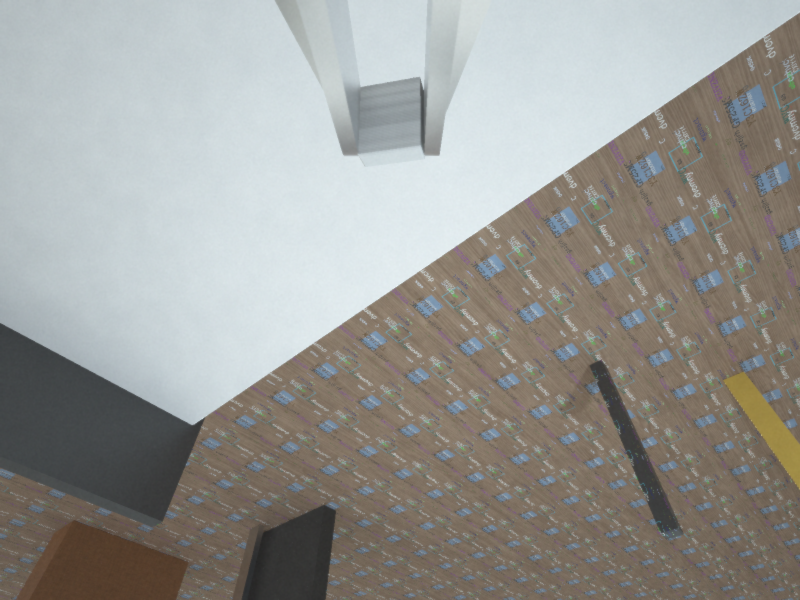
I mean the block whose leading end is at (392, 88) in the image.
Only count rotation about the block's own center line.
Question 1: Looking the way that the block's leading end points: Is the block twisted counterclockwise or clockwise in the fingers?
counterclockwise
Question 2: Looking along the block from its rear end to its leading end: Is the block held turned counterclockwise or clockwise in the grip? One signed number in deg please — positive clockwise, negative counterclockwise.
-12
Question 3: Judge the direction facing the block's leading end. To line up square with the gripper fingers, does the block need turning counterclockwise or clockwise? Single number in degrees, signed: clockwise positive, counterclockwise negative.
-12
